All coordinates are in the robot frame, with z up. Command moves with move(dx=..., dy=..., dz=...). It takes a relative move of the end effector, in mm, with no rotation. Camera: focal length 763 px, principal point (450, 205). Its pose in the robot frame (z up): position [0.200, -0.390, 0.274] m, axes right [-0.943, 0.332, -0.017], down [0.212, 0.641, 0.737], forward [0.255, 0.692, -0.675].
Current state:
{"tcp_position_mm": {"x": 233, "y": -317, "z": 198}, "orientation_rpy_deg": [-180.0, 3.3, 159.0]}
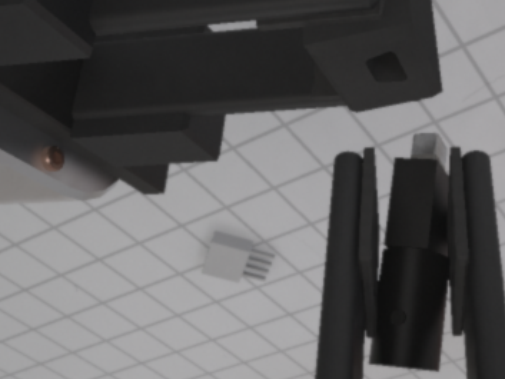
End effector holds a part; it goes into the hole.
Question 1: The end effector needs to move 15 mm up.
move(dx=0, dy=0, dz=15)
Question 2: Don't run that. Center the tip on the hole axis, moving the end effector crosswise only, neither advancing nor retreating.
move(dx=5, dy=-2, dz=1)
